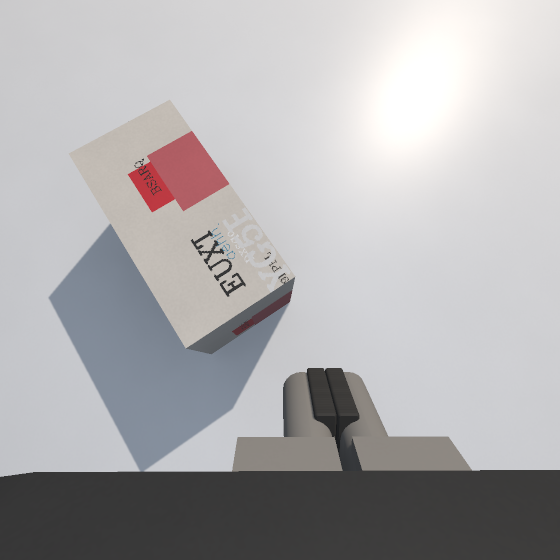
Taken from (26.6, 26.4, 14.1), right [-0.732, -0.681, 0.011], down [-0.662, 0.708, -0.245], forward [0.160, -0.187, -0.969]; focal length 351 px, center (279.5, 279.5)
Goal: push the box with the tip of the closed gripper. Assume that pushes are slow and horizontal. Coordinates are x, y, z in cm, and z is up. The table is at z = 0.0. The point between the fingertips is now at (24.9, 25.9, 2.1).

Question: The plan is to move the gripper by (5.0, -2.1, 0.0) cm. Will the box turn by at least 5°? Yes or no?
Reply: Yes
